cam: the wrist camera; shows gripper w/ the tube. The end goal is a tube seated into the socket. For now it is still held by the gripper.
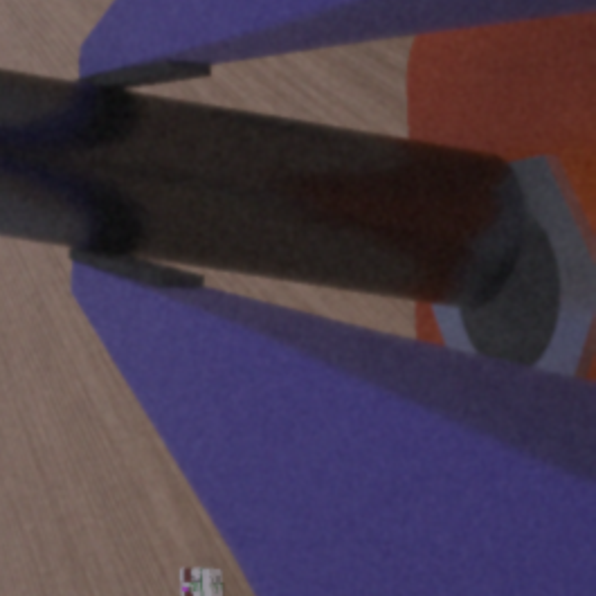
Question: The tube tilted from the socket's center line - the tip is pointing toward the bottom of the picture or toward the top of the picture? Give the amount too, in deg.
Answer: down, 7°

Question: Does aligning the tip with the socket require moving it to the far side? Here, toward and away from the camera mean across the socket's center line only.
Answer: no

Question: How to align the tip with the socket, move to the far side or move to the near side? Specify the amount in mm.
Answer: near side, 4.3 mm
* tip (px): (473, 230)
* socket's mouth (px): (505, 287)
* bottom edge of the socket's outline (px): (505, 373)
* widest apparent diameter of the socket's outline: 171 px
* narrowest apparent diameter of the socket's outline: 103 px
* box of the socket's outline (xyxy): [456, 202, 560, 373]
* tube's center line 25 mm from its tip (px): (283, 199)
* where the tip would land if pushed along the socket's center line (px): (483, 230)
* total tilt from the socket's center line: 7°
